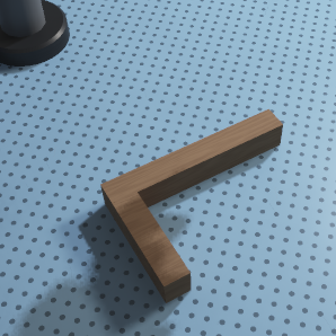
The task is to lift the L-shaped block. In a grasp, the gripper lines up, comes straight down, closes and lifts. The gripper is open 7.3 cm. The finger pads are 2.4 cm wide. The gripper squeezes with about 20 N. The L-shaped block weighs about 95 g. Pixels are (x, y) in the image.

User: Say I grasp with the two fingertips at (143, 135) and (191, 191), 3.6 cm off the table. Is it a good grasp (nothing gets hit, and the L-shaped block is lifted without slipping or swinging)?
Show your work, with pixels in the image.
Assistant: Way in: clear.
Between the pads: nothing. They close 0.8 cm short of it.
Answer: No
